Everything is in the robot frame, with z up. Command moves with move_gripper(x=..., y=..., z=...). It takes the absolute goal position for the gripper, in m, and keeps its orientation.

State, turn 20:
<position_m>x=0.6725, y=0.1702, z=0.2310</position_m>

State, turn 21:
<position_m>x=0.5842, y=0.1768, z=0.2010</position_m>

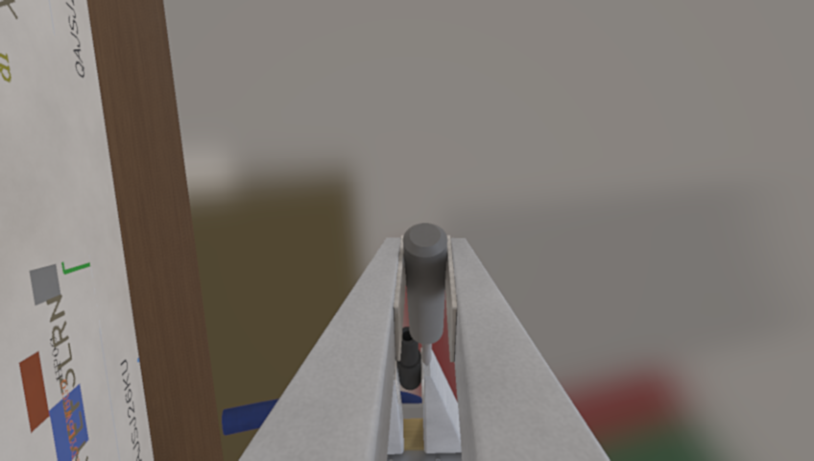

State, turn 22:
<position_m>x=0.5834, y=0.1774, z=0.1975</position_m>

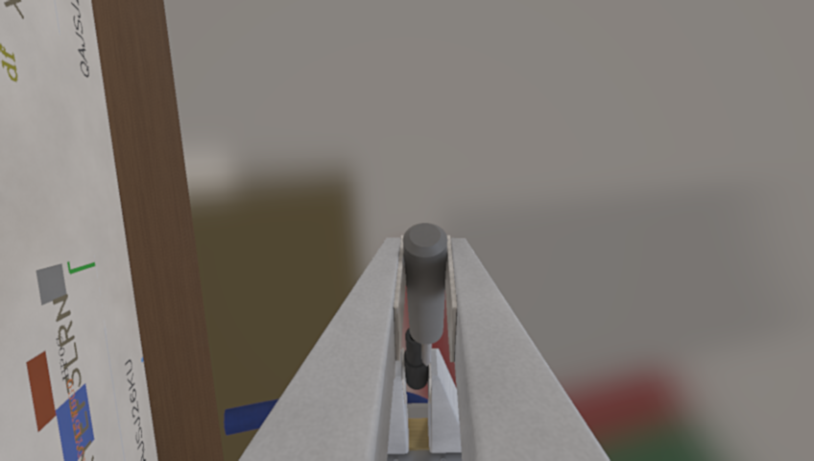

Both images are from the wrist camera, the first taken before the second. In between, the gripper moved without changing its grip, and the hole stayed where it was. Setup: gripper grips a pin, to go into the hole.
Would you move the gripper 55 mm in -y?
move_gripper(x=0.5834, y=0.1224, z=0.1975)
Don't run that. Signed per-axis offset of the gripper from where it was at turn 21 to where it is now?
x=-0.0008, y=0.0006, z=-0.0035
